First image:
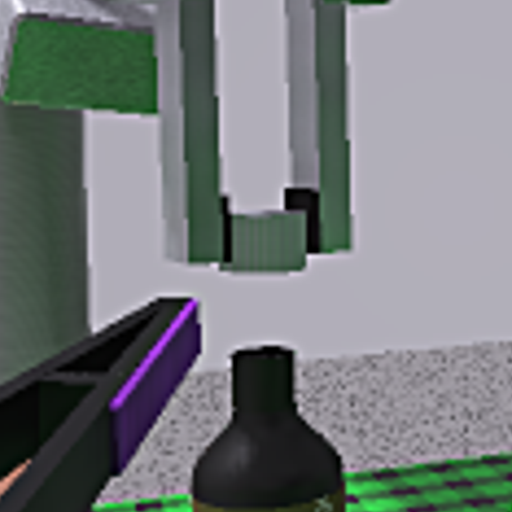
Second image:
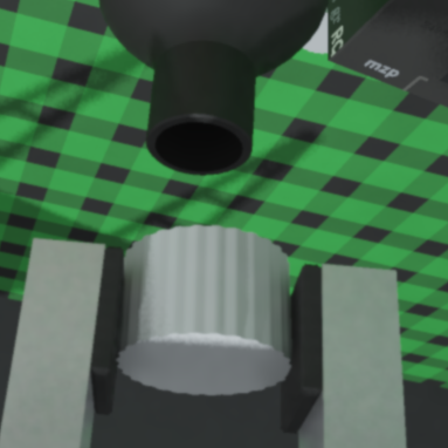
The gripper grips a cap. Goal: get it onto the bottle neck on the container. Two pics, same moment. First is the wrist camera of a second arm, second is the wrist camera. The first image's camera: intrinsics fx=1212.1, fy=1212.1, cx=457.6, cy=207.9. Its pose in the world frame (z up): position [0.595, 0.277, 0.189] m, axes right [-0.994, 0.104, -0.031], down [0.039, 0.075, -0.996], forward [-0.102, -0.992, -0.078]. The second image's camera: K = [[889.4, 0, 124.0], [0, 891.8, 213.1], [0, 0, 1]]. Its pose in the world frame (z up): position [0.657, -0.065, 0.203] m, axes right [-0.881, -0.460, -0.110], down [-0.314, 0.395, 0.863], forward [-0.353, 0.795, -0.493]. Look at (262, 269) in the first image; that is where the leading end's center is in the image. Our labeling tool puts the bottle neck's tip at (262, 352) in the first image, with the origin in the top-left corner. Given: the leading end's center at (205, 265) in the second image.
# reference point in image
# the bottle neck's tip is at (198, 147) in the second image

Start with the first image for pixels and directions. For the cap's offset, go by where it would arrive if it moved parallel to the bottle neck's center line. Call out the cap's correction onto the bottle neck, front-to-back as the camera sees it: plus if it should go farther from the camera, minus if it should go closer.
-3.0 mm
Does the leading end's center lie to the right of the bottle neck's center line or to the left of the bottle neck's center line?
Right
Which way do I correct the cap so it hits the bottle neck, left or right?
left
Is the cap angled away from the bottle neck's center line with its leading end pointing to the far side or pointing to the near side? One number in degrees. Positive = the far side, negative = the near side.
-1
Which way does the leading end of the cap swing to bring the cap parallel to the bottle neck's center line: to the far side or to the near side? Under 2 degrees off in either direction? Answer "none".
none
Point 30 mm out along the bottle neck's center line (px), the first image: (256, 213)
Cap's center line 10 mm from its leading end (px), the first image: (262, 222)
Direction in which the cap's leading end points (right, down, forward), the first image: [0.00, 1.00, 0.05]
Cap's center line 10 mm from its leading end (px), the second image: (203, 348)
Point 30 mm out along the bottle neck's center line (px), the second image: (179, 374)
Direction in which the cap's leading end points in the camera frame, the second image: [0.07, -0.87, 0.50]
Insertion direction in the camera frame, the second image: [0.11, -0.86, 0.49]
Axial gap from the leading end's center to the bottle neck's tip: 17.6 mm
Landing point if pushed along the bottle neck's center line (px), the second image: (215, 138)
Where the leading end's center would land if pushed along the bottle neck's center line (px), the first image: (265, 349)
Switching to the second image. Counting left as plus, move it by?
1.9 mm
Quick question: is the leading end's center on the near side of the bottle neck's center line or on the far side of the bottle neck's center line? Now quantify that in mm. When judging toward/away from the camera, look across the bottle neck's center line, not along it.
Near side, 2.4 mm
